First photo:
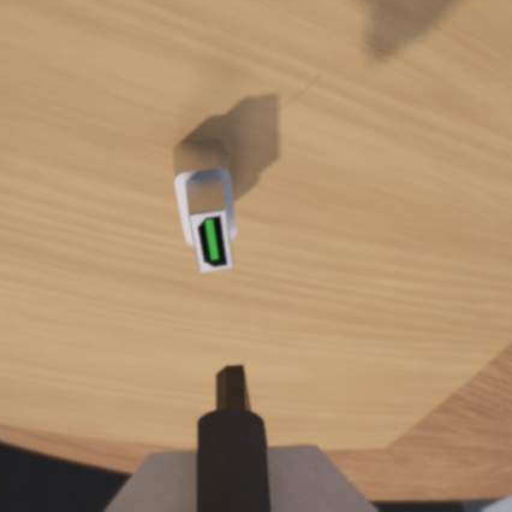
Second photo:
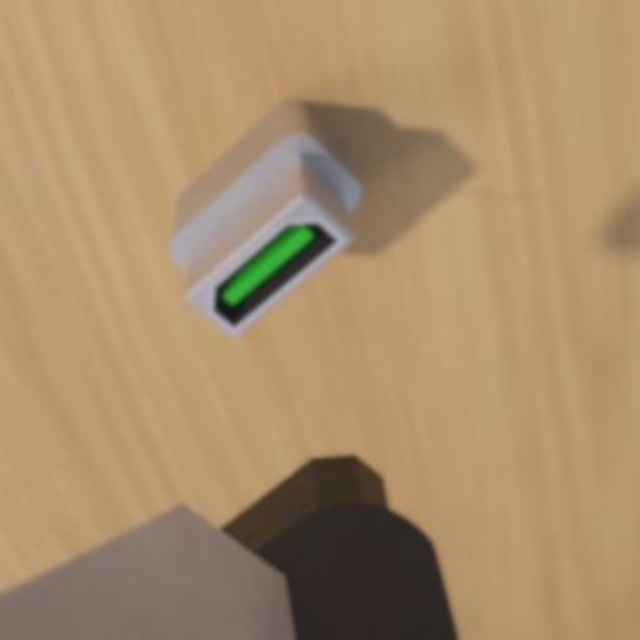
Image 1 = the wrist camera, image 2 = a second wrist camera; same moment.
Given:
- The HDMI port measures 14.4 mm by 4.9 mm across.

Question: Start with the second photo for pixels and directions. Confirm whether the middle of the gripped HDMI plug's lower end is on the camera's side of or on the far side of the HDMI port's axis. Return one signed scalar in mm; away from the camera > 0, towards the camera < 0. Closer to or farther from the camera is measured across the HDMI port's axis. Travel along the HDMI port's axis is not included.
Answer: -1
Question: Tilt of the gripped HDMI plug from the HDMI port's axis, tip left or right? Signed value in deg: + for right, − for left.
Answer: 2
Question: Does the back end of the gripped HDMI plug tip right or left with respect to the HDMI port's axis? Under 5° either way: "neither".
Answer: neither
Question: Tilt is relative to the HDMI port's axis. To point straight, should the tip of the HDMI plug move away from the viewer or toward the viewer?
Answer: toward
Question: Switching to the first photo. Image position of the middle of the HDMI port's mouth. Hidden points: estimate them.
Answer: (212, 243)
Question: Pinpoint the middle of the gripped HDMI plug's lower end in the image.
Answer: (233, 389)
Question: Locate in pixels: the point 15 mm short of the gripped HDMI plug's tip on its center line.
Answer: (236, 474)
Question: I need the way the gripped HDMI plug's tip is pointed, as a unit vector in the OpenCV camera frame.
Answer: [-0.11, -0.56, 0.82]
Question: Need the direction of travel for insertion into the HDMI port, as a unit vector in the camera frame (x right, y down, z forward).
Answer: [-0.25, -0.61, 0.75]
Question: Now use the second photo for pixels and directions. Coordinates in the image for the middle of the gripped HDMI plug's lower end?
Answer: (282, 515)
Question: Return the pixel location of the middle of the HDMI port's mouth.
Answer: (267, 271)
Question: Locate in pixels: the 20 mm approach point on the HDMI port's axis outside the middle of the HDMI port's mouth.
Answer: (278, 403)
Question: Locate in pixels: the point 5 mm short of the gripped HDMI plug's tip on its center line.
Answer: (283, 563)
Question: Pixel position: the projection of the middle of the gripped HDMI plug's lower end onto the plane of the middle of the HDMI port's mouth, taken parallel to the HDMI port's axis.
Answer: (263, 266)
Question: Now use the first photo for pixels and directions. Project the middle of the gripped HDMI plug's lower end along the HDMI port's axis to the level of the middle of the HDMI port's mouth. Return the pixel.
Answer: (208, 243)
